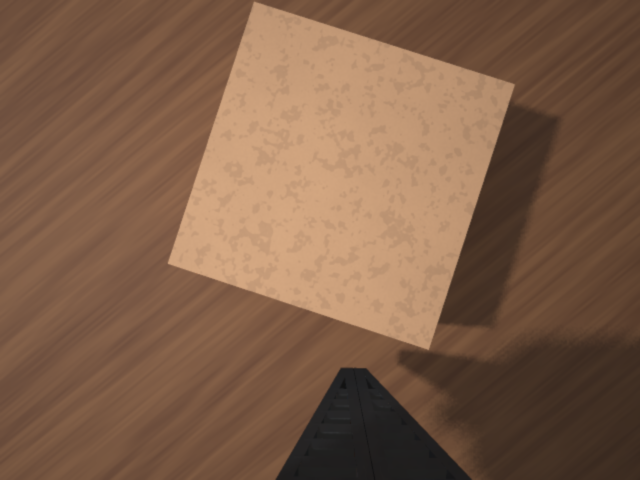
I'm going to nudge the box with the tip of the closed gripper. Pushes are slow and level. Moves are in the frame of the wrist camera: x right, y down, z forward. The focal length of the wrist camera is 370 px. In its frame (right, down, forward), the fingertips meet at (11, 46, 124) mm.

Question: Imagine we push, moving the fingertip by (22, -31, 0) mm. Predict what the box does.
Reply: It slides, and turns counterclockwise by about 15° (seen from above).
